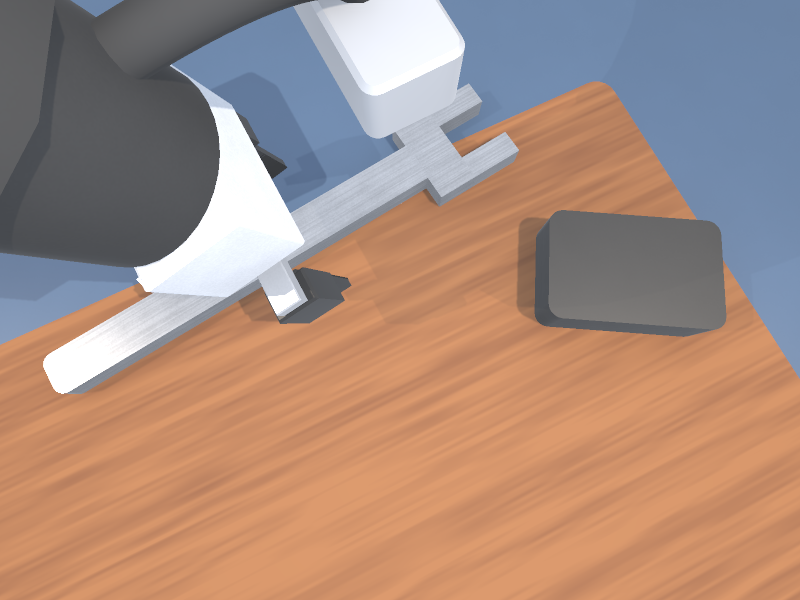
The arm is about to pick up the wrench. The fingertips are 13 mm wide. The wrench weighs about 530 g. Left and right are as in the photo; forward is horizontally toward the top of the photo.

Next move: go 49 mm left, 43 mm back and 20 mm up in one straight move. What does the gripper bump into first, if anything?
Nothing
